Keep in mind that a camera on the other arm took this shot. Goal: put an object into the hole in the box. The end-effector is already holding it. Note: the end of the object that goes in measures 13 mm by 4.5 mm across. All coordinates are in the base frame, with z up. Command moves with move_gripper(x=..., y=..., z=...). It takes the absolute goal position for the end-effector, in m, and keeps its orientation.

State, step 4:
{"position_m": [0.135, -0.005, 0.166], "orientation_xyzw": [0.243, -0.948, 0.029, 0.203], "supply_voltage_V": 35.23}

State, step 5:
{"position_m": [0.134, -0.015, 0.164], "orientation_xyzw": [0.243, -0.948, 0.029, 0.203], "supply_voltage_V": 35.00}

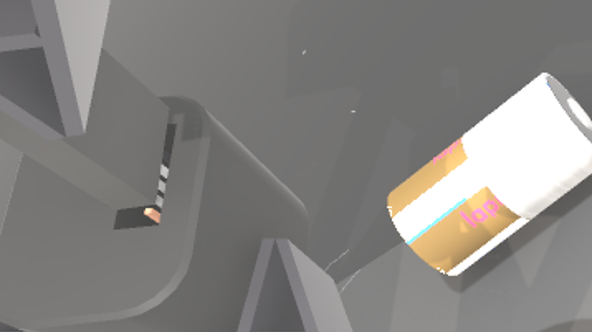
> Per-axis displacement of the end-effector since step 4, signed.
[-0.001, -0.010, -0.002]
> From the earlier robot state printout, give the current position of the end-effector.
[0.134, -0.015, 0.164]
